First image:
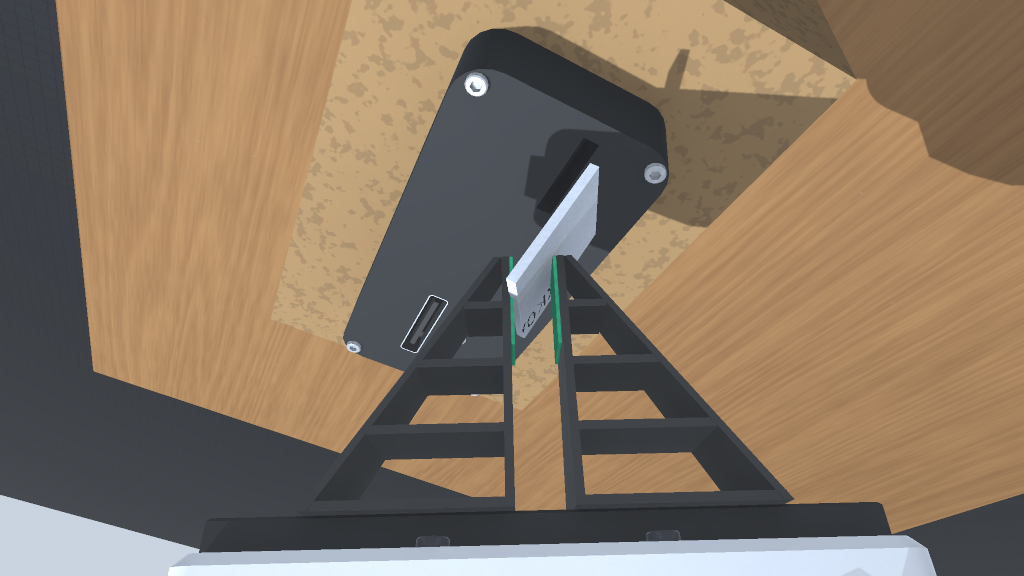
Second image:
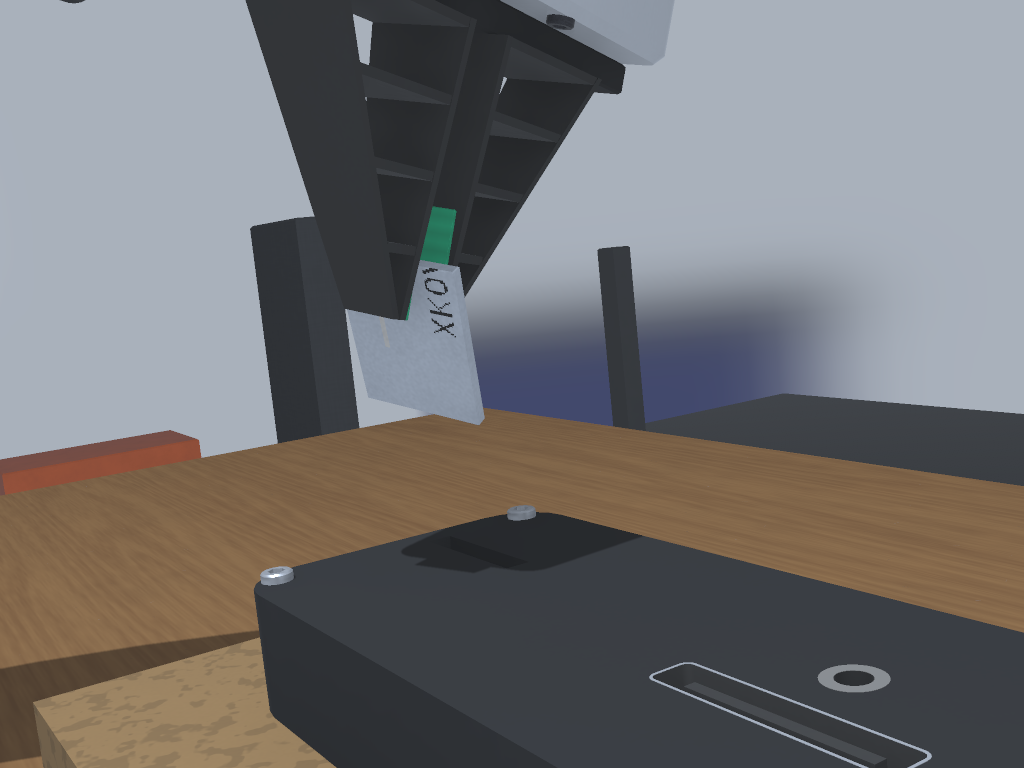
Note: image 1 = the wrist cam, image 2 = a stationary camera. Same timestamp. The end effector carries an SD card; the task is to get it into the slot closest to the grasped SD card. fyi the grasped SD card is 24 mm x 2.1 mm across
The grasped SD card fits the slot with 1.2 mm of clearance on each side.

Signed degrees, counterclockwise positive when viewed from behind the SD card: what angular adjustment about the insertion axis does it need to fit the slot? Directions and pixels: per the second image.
-25
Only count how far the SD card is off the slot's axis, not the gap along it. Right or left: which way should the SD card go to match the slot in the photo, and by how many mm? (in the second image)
Right, 6.3 mm
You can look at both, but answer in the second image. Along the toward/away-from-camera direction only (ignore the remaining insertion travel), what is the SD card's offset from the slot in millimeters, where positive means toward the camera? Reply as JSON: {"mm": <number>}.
{"mm": -13.2}
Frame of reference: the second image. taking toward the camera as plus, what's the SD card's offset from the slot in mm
-13.2 mm
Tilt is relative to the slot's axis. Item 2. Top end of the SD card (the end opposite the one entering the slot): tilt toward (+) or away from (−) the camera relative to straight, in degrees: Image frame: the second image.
29°
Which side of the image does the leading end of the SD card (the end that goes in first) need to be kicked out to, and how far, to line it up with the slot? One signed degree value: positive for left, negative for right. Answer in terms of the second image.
4°
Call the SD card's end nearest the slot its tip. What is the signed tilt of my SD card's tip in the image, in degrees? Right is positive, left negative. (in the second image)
4°
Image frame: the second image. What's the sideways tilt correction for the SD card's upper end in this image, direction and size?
Right, 4°
